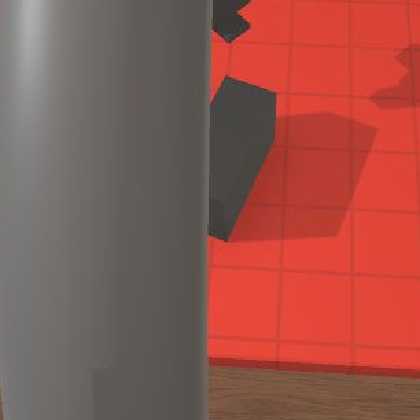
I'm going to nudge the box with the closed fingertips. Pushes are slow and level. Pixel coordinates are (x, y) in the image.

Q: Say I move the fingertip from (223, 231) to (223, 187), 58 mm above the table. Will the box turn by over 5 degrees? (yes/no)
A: no
